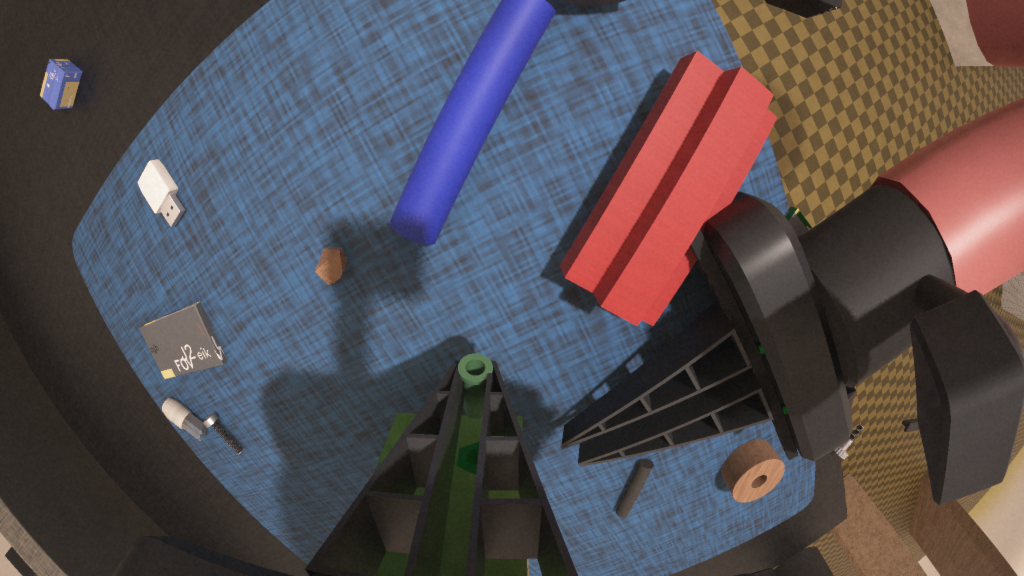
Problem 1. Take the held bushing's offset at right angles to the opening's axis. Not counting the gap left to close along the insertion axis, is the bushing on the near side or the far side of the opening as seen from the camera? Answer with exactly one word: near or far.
far
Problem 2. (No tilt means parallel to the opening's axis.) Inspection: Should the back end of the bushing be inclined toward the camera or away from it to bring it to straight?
The back end should be inclined 24° away from the camera.
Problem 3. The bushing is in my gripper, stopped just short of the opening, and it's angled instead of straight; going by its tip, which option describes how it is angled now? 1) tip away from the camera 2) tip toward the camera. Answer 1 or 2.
1
